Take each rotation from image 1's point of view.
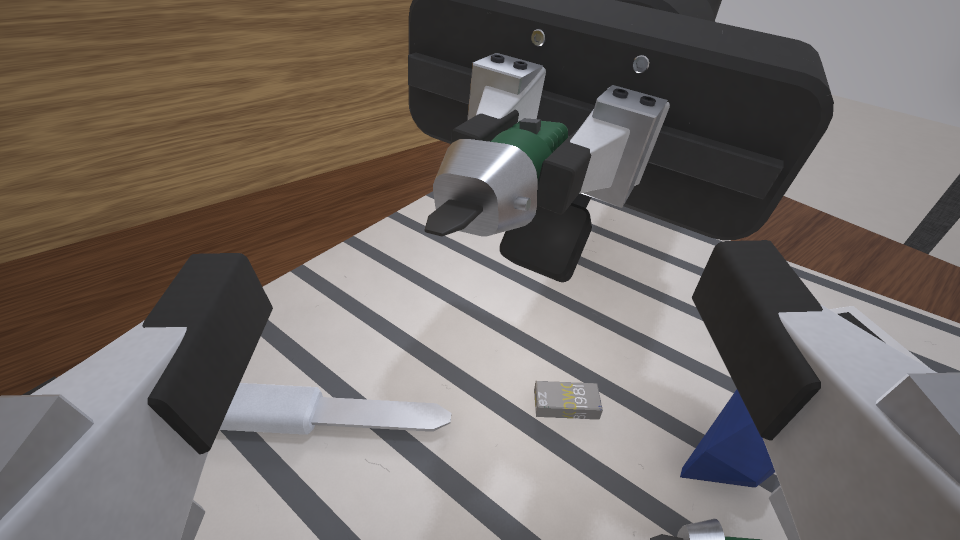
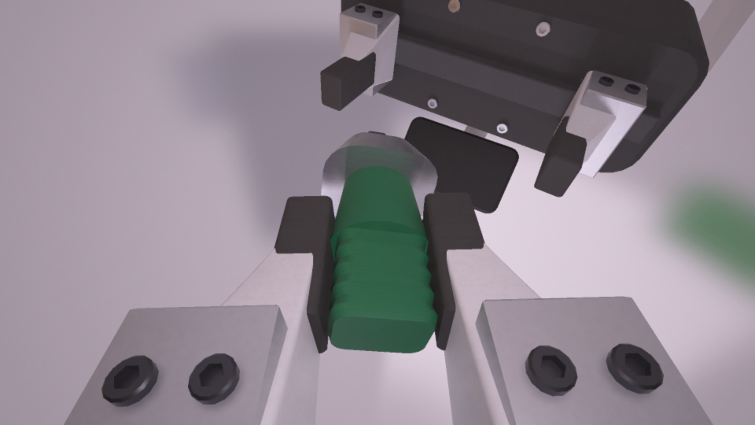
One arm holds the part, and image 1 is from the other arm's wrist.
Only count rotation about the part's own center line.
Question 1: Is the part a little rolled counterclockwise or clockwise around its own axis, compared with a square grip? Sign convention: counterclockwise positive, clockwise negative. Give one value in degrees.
11
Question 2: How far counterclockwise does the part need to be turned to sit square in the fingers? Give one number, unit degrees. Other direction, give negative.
-11
